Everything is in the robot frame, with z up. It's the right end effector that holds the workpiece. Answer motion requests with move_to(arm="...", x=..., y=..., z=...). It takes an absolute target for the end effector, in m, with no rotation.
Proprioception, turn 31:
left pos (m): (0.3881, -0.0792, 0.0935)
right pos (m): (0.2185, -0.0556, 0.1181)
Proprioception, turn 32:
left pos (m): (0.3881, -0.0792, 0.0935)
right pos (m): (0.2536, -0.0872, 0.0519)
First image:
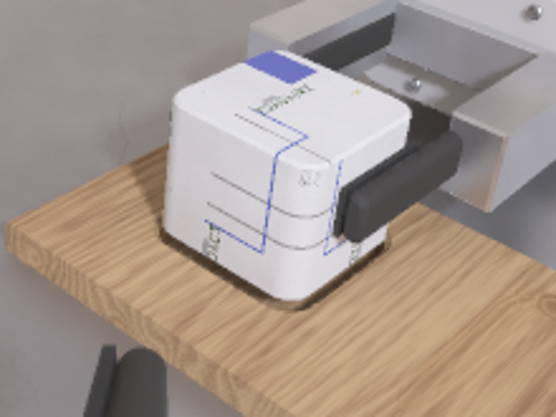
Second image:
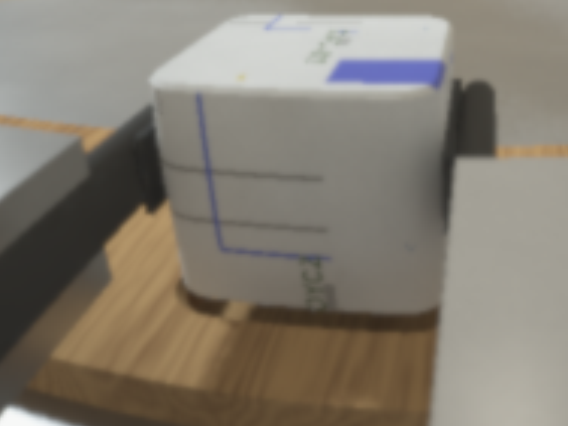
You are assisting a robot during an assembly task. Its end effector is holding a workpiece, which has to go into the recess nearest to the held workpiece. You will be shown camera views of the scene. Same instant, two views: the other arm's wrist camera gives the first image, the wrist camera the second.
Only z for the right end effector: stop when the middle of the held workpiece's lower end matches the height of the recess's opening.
move_to(arm="right", x=0.2536, y=-0.0872, z=0.0506)
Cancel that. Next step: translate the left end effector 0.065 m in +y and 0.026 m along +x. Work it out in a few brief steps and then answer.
Now at (0.3881, -0.0792, 0.0935)
Move by (0.0260, 0.0650, 0.0000)
x: 0.3881 + 0.0260 = 0.4141
y: -0.0792 + 0.0650 = -0.0142
z: 0.0935 + 0.0000 = 0.0935
Answer: move_to(arm="left", x=0.4141, y=-0.0142, z=0.0935)
